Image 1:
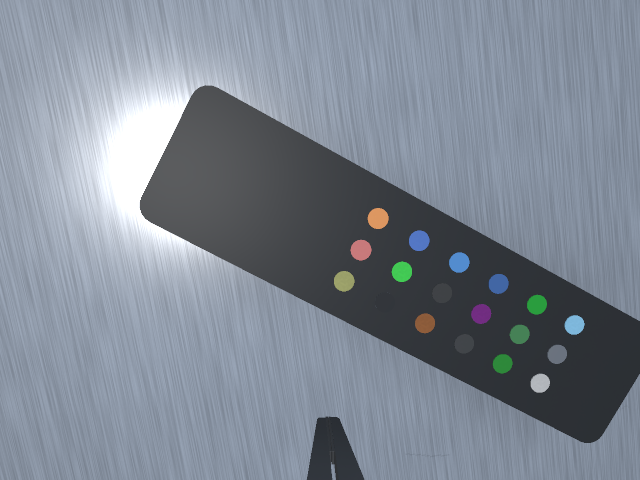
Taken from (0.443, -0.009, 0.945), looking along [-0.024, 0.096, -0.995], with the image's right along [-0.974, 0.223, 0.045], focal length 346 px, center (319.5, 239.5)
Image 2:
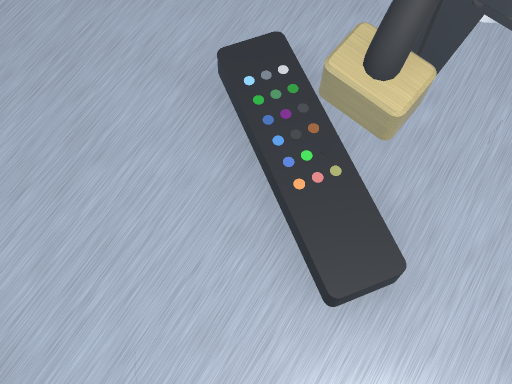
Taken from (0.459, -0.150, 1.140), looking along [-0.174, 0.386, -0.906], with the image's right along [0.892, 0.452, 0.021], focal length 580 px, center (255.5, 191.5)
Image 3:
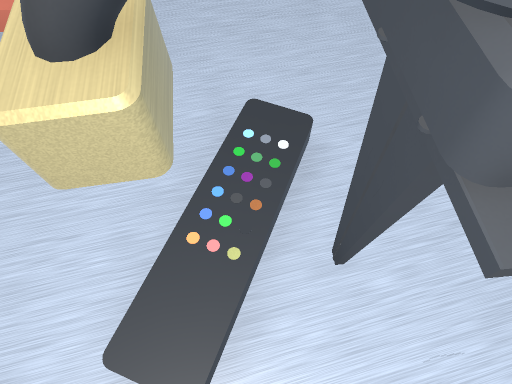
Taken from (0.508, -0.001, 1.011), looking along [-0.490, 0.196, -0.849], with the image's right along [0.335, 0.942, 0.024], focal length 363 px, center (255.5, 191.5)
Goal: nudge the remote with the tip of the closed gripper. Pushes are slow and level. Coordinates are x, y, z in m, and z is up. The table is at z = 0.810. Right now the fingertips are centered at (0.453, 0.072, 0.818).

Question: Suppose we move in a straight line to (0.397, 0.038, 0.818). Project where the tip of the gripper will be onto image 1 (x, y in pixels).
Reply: (452, 303)

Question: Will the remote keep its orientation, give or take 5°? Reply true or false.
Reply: false

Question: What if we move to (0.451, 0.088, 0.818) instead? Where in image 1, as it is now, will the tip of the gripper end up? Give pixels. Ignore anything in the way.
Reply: (341, 458)
